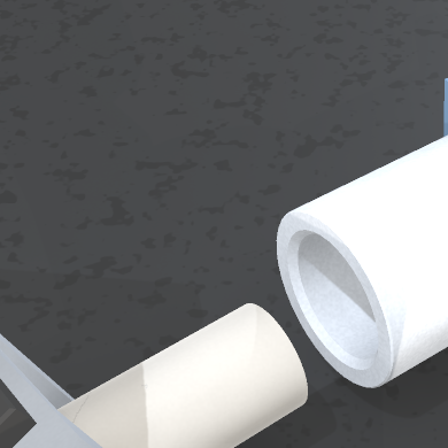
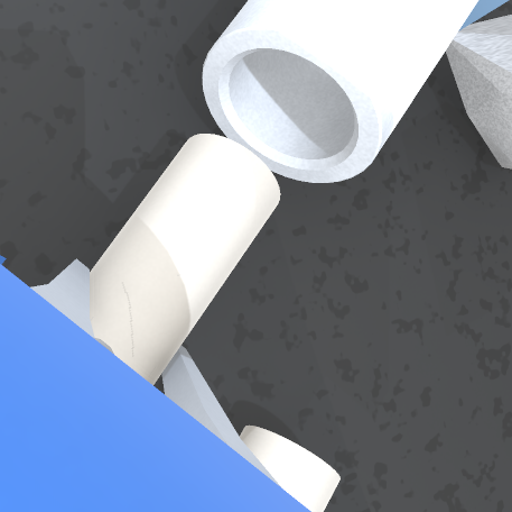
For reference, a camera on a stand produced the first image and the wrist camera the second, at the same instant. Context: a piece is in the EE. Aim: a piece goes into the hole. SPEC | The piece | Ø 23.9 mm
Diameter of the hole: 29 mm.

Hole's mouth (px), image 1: [331, 300]
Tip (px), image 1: [273, 354]
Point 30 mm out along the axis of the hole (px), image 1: [208, 365]
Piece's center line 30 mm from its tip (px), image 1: [147, 429]
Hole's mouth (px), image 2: [284, 114]
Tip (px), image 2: [230, 174]
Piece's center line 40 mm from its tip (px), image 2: [125, 322]
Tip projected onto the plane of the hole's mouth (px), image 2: [266, 125]
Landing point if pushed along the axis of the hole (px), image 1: [331, 322]
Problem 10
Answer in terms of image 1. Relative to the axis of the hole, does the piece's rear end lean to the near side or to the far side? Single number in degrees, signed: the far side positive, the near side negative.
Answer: 1
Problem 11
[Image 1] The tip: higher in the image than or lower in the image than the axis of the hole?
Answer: Lower
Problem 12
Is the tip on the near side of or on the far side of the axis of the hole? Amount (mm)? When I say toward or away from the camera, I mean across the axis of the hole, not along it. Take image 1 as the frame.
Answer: Far side, 5.1 mm
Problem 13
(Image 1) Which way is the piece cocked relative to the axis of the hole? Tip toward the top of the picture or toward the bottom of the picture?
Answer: Up
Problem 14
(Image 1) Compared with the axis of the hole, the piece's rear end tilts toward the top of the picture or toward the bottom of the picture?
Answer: Down
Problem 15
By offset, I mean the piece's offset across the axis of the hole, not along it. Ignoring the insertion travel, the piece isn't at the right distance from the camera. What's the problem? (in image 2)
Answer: It's too far from the camera.
